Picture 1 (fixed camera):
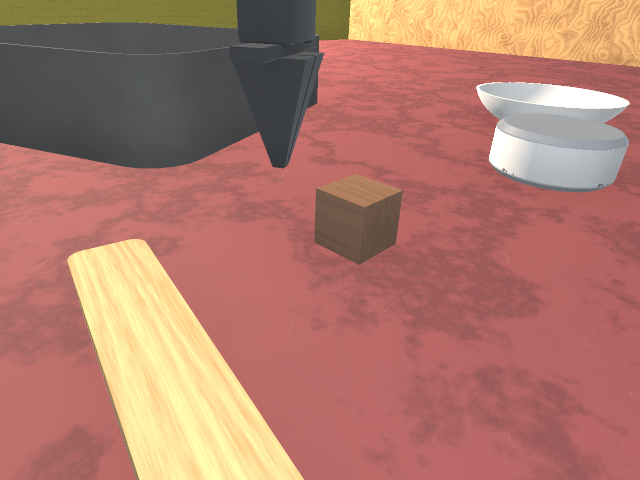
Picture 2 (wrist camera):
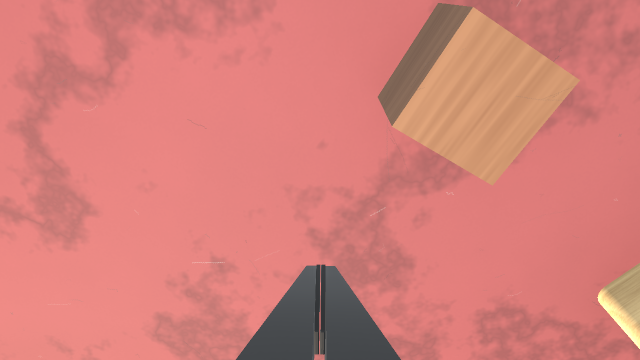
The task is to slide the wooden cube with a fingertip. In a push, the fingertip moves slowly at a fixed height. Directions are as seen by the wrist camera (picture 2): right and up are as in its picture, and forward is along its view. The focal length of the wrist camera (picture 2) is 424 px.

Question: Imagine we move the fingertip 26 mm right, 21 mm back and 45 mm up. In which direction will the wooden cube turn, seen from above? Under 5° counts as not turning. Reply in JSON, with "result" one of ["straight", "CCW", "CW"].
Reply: {"result": "CW"}

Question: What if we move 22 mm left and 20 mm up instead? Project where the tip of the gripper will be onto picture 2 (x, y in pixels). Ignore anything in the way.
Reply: (243, 204)
